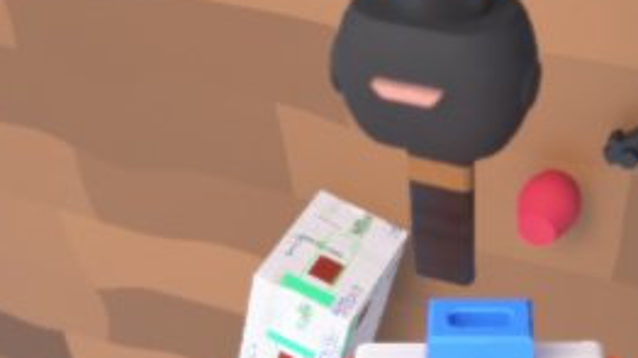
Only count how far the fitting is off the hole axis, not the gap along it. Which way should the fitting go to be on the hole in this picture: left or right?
right

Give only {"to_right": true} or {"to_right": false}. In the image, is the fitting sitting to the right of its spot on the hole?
{"to_right": false}

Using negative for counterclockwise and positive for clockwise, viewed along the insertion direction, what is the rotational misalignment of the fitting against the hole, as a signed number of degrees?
+20°
